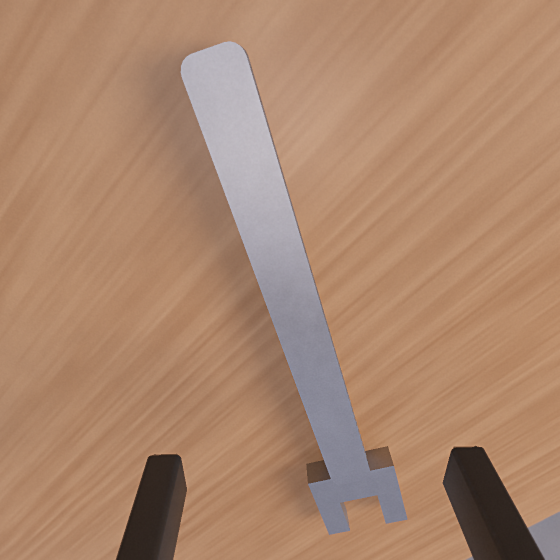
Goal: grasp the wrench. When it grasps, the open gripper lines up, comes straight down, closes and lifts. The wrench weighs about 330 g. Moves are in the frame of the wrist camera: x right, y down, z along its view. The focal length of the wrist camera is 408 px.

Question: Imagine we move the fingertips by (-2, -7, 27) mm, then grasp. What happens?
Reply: The fingers miss it, and close on air.

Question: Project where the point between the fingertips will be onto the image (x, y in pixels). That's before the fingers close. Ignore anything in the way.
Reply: (303, 408)

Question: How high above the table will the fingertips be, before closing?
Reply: 22 mm

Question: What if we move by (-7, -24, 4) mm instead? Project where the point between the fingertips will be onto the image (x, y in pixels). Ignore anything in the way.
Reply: (290, 377)
